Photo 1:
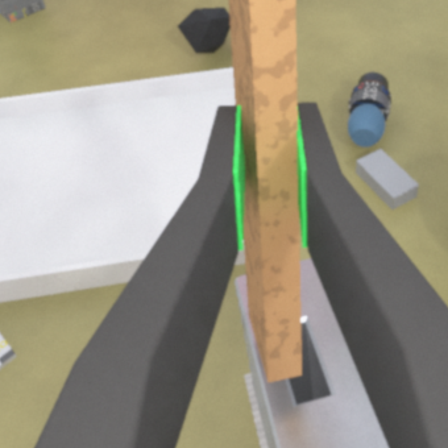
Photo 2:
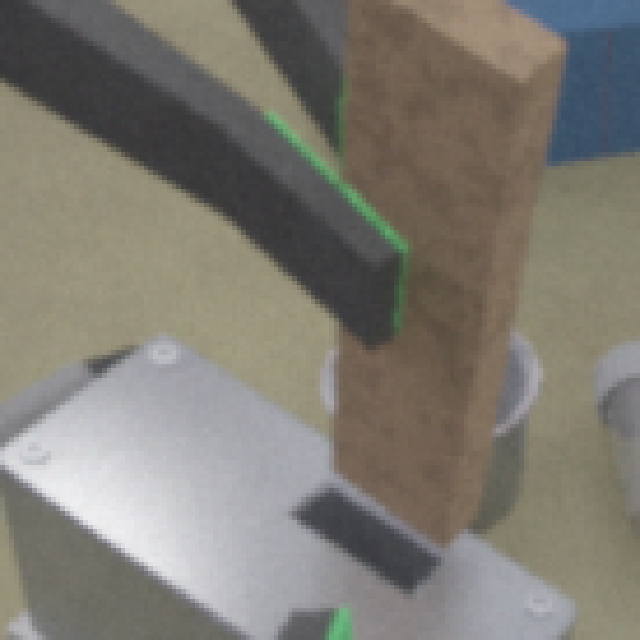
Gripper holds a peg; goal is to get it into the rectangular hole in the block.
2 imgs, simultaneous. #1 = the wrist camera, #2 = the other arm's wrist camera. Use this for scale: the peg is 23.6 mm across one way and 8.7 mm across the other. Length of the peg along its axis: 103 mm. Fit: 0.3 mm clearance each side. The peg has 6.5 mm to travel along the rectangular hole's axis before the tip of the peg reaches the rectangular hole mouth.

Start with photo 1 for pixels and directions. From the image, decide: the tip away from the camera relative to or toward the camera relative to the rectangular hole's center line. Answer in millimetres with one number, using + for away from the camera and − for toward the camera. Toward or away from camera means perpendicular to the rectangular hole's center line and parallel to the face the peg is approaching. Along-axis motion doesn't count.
+0.7
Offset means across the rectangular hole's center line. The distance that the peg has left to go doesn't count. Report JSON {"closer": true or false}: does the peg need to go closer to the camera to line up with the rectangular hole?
{"closer": true}
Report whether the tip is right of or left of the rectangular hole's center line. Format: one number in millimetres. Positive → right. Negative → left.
-6.7
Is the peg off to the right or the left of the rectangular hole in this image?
The left
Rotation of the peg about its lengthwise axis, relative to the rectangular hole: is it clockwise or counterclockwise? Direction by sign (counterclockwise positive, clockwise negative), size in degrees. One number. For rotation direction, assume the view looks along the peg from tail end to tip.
0
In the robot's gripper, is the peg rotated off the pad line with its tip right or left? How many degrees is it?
0°
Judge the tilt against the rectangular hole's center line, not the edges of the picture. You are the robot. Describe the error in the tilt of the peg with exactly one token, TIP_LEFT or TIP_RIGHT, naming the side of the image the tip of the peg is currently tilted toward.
TIP_LEFT
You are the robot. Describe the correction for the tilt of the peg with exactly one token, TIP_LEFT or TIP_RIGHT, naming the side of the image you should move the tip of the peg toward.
TIP_RIGHT
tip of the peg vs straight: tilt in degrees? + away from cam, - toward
-5°
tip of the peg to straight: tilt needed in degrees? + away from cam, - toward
+5°
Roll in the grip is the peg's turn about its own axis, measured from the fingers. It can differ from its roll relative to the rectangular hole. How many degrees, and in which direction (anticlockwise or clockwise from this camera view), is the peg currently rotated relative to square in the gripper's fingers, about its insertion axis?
12°, anticlockwise
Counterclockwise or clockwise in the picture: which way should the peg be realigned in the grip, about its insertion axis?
clockwise
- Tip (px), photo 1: (273, 343)
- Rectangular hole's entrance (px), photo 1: (300, 358)
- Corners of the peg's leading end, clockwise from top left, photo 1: (248, 315), (278, 309), (302, 375), (268, 382)
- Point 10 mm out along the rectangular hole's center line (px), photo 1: (297, 332)
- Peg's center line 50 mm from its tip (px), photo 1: (267, 183)
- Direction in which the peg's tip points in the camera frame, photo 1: [0.03, 0.91, 0.42]
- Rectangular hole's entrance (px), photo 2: (369, 535)
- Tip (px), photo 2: (404, 494)
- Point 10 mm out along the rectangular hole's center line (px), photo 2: (372, 499)
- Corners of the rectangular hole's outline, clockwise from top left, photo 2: (294, 514), (331, 481), (444, 557), (409, 592)
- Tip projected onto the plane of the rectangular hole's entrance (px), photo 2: (402, 517)
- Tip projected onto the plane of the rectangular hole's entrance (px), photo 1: (276, 359)
